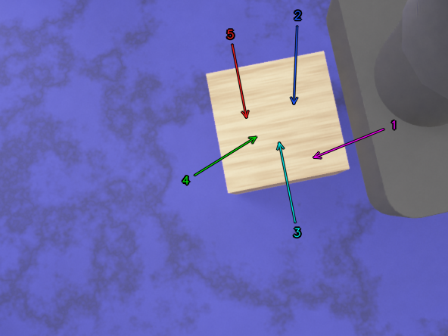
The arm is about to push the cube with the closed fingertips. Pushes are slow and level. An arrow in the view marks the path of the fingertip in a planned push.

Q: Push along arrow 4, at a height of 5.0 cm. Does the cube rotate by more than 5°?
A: No.
